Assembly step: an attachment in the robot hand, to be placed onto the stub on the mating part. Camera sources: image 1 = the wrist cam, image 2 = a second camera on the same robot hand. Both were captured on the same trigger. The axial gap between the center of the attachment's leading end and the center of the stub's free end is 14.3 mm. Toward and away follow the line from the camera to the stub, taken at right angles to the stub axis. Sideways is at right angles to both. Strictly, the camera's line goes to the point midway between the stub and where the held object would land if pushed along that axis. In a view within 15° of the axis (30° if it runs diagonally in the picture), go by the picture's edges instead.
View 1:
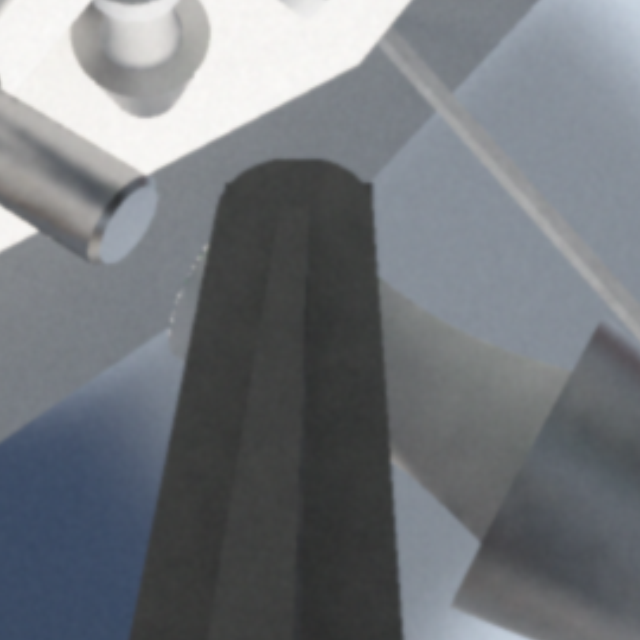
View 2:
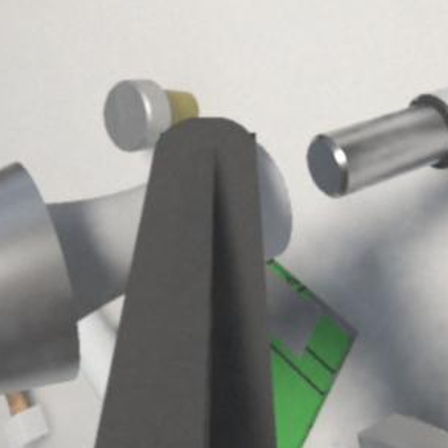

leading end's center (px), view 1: (226, 272)
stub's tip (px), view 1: (129, 224)
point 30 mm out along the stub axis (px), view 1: (336, 352)
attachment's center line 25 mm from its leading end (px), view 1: (410, 384)
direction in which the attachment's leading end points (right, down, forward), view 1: [-0.85, -0.44, 0.30]
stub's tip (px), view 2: (323, 167)
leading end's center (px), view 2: (257, 195)
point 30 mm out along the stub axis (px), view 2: (181, 214)
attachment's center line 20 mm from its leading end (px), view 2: (157, 229)
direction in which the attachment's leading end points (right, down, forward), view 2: [0.85, -0.19, 0.50]
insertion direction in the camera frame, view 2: [0.85, -0.19, 0.50]
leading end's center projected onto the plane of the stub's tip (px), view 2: (320, 174)
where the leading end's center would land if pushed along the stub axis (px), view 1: (130, 214)
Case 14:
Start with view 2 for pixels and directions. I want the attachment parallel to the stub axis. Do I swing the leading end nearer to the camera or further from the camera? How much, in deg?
0 degrees
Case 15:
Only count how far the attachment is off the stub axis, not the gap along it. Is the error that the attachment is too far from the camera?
Yes
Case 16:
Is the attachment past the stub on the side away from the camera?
Yes
